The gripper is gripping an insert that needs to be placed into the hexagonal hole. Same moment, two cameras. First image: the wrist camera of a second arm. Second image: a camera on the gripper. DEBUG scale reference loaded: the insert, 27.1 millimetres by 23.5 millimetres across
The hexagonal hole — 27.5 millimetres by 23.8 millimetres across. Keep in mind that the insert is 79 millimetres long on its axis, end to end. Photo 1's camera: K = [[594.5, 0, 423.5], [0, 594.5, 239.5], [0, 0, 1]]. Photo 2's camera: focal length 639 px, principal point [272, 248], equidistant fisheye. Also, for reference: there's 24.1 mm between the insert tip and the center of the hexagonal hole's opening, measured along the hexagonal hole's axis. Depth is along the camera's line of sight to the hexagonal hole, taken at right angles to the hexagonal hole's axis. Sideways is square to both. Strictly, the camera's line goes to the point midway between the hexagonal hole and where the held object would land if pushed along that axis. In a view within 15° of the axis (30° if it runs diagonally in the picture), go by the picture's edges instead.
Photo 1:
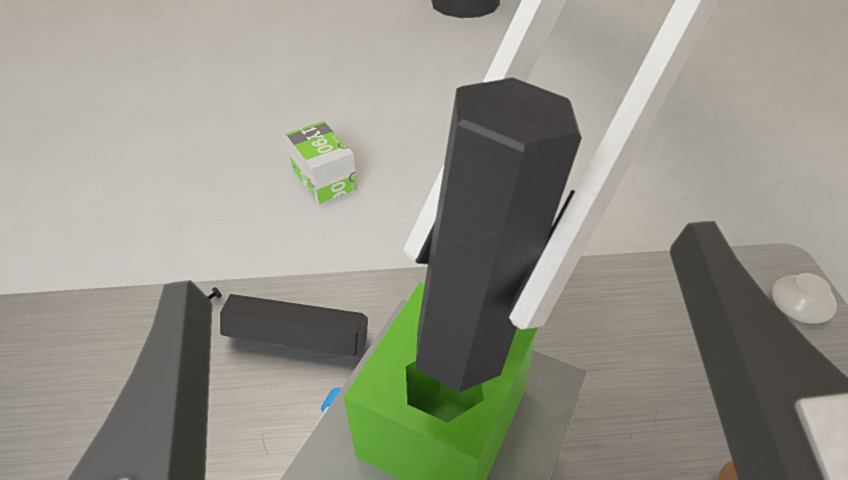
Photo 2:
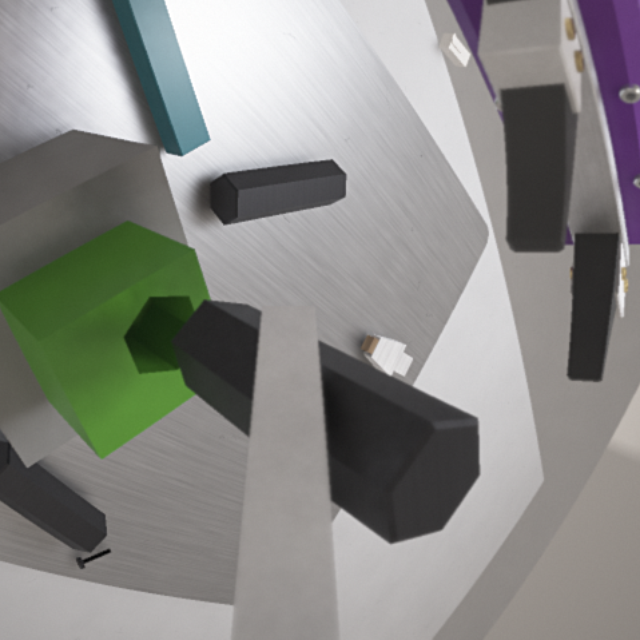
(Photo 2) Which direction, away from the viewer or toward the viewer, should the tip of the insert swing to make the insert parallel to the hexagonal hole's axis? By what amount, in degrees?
Toward, 7°
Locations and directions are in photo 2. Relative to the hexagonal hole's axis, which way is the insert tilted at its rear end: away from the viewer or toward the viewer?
Toward
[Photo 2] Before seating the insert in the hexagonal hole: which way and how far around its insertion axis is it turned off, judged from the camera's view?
clockwise 5°
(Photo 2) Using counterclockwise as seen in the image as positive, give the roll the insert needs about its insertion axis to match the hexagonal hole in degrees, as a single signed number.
5
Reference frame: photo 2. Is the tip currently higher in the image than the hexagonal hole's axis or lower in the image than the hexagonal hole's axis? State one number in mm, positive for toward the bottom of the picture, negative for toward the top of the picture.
-5.4
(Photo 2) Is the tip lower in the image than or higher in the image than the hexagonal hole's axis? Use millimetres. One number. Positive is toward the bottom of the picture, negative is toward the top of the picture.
-5.4
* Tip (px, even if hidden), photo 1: [457, 353]
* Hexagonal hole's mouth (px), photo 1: [443, 382]
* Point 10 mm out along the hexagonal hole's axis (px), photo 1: [444, 365]
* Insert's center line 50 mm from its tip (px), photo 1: [490, 220]
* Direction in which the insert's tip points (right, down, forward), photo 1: [-0.11, 0.73, 0.68]
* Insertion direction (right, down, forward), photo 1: [0.01, 0.70, 0.71]
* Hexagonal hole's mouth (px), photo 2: [164, 334]
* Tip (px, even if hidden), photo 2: [215, 343]
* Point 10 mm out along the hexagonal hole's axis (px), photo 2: [182, 346]
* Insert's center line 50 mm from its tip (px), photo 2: [335, 420]
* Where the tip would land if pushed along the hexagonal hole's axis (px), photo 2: [167, 314]
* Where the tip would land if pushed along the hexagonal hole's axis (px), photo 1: [455, 397]
